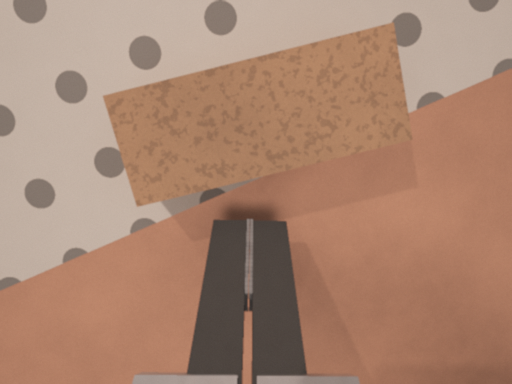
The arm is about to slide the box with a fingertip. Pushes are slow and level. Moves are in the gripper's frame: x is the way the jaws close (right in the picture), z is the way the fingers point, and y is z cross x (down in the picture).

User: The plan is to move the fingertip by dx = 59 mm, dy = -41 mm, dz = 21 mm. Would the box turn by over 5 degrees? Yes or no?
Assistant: Yes

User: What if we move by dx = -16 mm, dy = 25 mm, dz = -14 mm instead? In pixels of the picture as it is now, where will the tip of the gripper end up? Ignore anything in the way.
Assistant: (208, 300)

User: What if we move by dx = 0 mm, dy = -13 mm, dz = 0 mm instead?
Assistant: (250, 200)
